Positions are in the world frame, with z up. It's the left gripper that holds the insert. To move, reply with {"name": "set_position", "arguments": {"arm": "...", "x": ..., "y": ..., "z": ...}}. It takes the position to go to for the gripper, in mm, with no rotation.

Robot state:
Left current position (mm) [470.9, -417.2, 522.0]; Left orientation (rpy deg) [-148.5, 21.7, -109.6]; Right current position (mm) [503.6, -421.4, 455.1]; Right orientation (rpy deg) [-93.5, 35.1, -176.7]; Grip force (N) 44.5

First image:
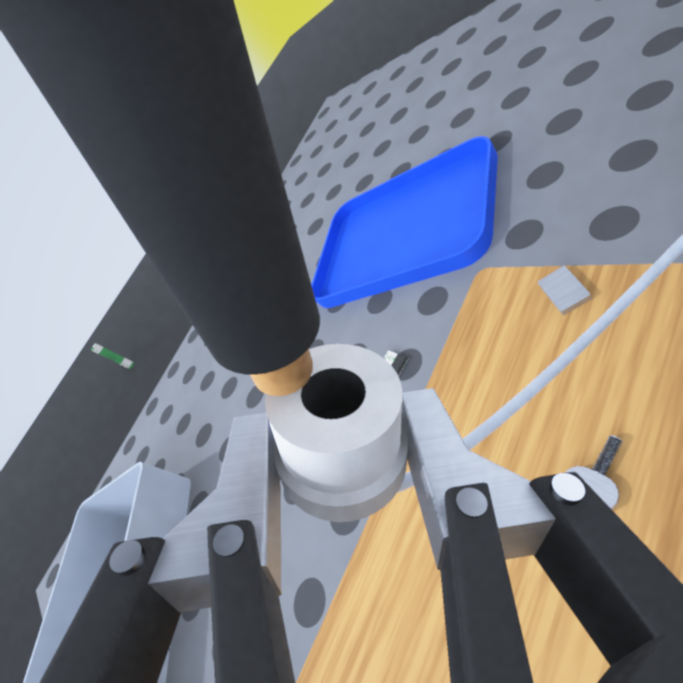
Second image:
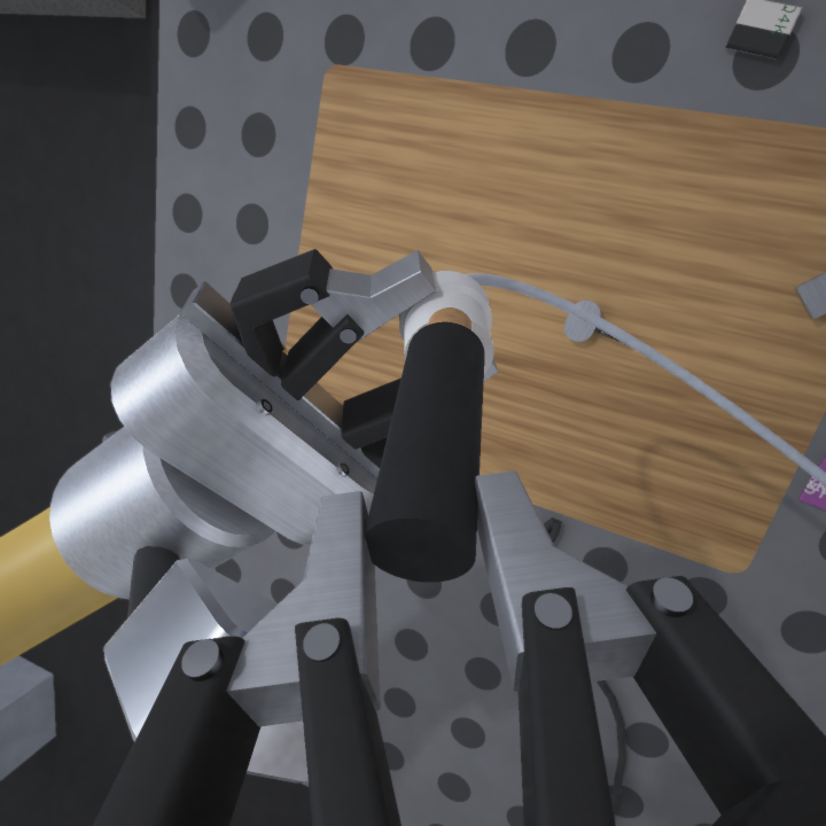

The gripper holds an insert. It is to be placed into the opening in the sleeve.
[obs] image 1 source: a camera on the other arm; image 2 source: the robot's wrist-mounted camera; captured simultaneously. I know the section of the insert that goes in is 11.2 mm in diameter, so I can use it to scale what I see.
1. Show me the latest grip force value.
44.5 N
